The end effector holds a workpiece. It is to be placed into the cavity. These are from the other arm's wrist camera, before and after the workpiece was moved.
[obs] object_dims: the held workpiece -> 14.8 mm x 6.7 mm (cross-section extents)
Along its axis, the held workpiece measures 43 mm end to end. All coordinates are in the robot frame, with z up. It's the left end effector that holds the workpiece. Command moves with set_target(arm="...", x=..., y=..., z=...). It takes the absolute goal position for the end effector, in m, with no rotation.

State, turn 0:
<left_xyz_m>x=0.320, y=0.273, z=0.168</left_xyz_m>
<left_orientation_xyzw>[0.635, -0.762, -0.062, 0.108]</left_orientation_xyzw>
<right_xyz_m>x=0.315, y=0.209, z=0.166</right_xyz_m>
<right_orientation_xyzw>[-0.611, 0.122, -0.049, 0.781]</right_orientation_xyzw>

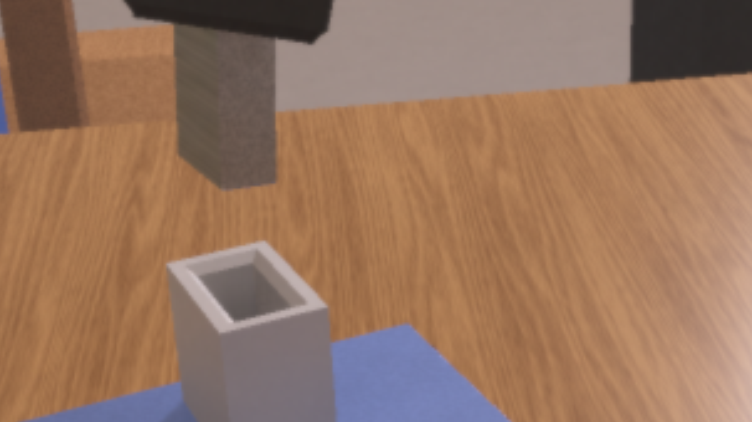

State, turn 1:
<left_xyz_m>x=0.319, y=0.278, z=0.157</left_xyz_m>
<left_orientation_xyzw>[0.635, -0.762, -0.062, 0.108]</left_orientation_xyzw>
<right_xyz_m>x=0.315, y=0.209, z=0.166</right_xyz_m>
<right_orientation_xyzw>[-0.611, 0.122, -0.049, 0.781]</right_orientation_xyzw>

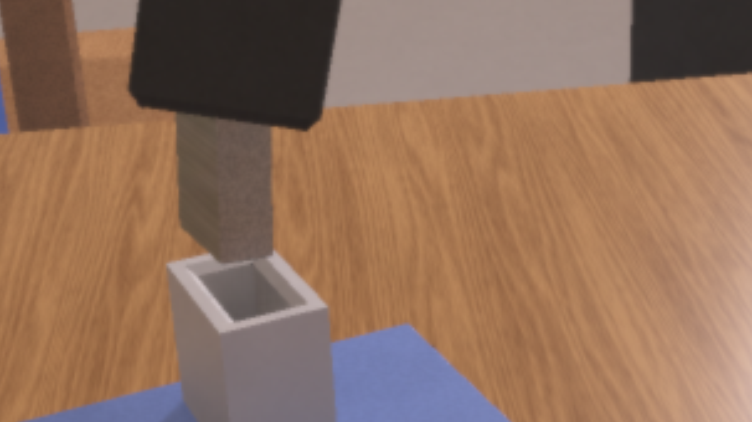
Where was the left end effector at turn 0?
x=0.320, y=0.273, z=0.168
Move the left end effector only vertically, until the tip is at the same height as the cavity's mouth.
set_target(arm="left", x=0.319, y=0.278, z=0.149)
